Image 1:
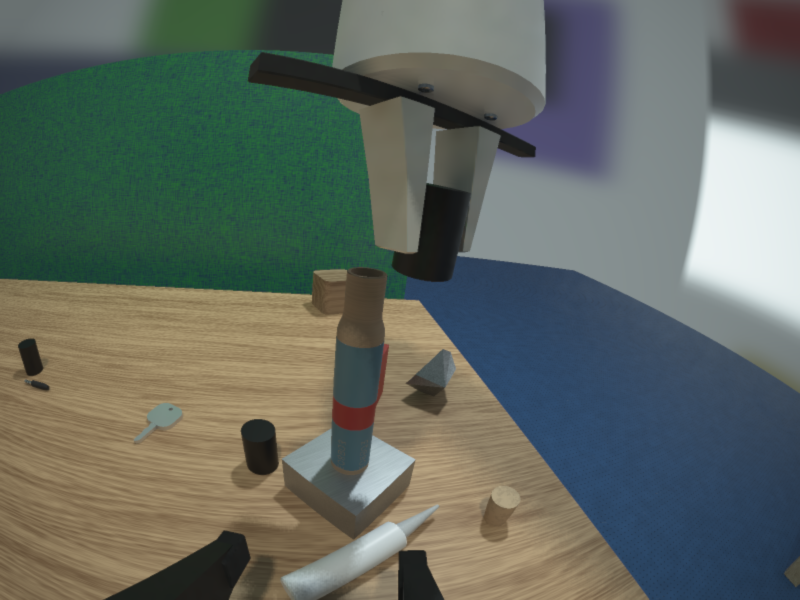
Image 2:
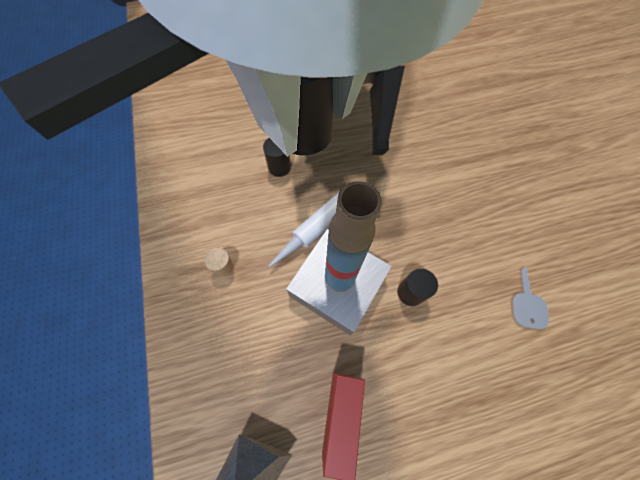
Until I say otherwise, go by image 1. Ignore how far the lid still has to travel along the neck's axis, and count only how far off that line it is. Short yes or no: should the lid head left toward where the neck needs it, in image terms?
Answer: Yes
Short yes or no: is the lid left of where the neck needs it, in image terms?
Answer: No
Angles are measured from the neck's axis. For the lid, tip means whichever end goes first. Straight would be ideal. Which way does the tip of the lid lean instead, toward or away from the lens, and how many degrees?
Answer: Away from the lens, 3°
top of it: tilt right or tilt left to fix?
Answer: left
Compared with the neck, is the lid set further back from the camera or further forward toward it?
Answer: Further forward
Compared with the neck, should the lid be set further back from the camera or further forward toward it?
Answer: Further back
